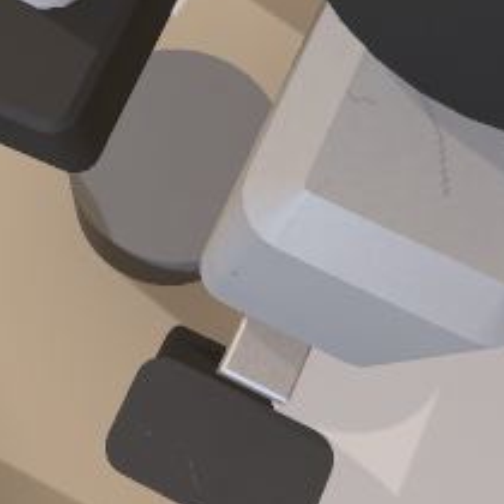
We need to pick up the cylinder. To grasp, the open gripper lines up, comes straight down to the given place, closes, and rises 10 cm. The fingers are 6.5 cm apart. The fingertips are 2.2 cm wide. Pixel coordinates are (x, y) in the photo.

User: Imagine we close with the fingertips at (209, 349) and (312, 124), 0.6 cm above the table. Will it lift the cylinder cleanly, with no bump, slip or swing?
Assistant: No
